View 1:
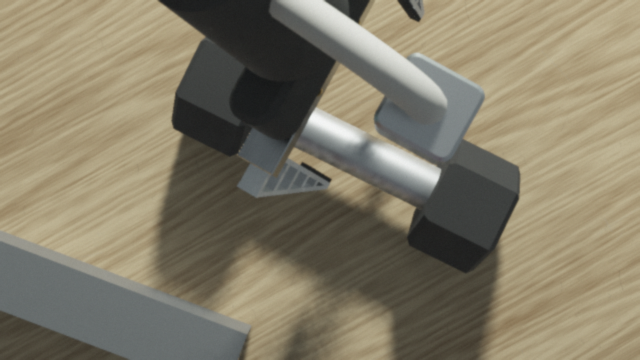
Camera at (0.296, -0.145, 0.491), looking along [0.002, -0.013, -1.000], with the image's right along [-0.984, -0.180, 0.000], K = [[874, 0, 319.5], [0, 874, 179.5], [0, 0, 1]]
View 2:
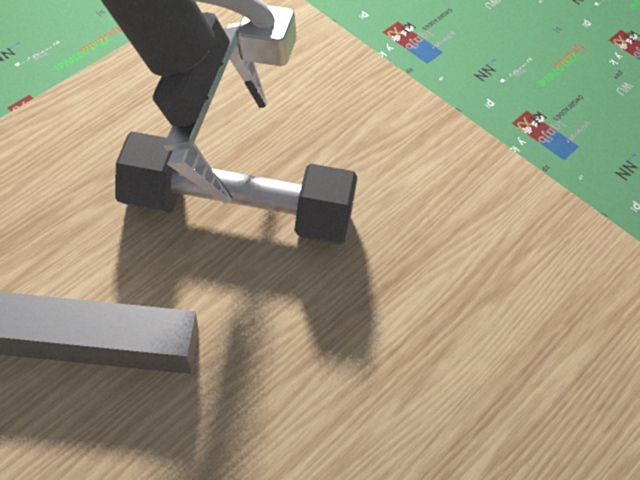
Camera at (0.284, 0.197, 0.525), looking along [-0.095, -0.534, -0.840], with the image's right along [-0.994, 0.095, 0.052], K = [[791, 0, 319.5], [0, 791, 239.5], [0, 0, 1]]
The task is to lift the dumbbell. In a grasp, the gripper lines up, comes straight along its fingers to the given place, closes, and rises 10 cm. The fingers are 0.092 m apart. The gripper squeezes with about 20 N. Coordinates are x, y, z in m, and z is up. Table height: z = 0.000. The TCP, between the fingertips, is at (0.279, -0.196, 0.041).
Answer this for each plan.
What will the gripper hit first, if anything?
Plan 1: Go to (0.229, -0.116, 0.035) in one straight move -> The dumbbell
